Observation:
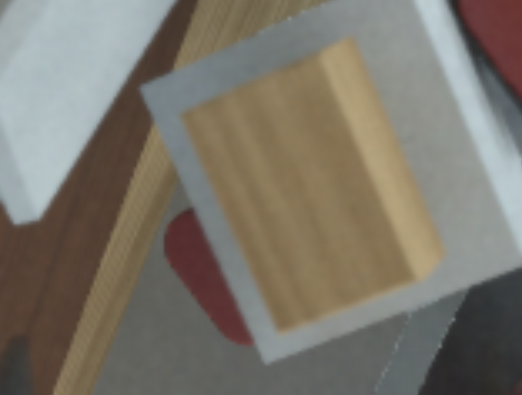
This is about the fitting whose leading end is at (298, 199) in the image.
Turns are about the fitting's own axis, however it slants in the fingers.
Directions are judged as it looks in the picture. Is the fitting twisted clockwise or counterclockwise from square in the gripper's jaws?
clockwise
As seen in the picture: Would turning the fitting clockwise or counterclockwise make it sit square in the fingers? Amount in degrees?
counterclockwise, 15°
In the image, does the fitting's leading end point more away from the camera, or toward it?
toward
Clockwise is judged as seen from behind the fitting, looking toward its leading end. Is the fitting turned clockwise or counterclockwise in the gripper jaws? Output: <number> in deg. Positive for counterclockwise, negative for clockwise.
+15
